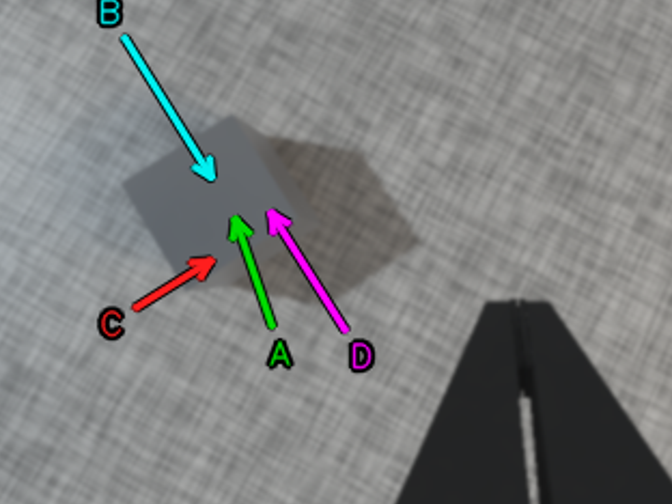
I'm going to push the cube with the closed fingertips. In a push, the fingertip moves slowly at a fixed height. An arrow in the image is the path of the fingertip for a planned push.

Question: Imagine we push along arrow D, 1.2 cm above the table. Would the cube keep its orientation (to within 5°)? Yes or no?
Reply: No
